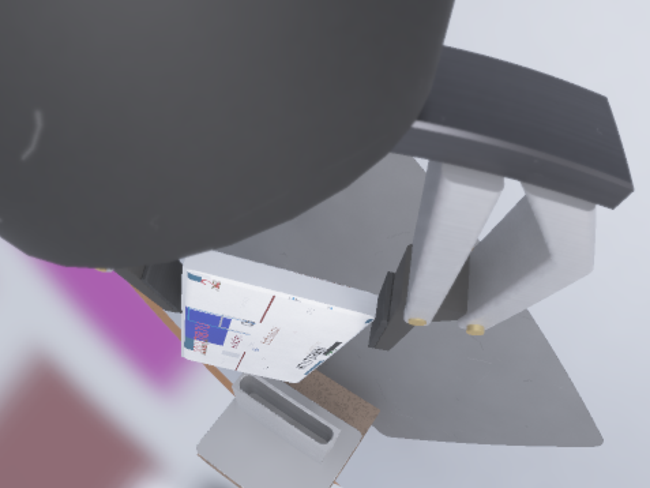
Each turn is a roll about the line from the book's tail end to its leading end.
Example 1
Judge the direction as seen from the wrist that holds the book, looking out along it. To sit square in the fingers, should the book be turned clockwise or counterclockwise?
clockwise
